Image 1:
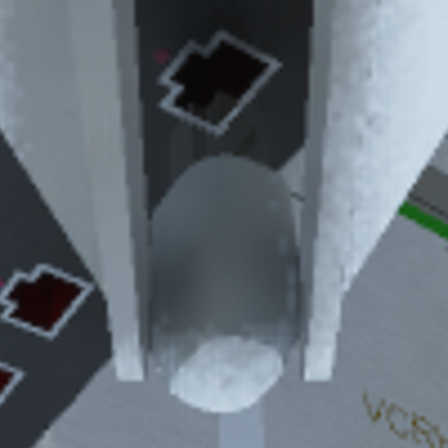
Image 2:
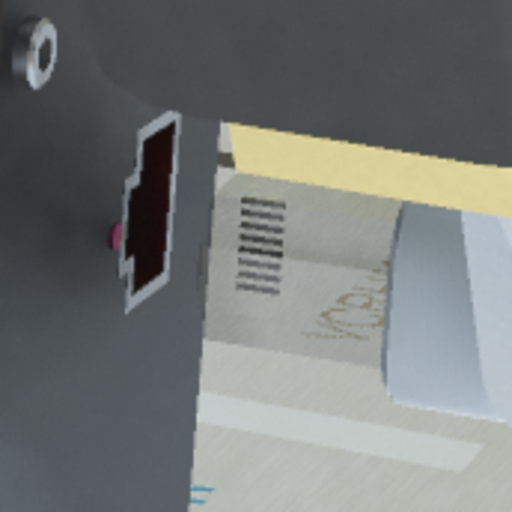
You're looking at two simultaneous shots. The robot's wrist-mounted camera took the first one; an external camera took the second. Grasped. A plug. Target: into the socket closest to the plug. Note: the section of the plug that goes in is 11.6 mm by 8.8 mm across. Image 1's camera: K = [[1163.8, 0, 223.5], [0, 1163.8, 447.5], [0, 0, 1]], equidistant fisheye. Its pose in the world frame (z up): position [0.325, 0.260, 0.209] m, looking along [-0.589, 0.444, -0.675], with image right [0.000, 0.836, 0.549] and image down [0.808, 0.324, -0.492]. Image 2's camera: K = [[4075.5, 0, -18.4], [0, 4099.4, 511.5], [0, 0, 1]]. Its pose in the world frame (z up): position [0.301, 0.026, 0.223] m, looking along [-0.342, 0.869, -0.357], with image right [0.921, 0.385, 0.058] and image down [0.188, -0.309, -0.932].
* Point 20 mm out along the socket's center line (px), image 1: [219, 185]
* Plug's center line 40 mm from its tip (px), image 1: [227, 373]
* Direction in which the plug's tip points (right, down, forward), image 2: [-0.93, -0.17, 0.32]
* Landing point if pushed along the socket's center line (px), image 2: [158, 243]
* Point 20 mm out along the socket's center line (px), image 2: [403, 251]
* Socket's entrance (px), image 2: [153, 207]
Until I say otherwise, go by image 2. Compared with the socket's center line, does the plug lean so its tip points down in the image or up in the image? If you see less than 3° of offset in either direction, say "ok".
ok
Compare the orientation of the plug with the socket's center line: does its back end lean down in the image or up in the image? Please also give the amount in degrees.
Up, 1°
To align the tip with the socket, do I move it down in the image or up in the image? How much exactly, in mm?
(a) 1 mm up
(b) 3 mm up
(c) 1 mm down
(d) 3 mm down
b
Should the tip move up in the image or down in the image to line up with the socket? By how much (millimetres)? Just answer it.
Up, 3 mm
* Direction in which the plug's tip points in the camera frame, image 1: [-0.03, -0.81, 0.59]
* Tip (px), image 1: [217, 131]
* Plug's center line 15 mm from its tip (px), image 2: [408, 283]
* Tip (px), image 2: [219, 254]
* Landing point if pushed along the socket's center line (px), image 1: [218, 108]
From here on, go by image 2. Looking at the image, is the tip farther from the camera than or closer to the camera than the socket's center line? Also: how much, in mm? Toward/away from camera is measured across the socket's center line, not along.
Farther, 3 mm
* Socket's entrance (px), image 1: [219, 84]
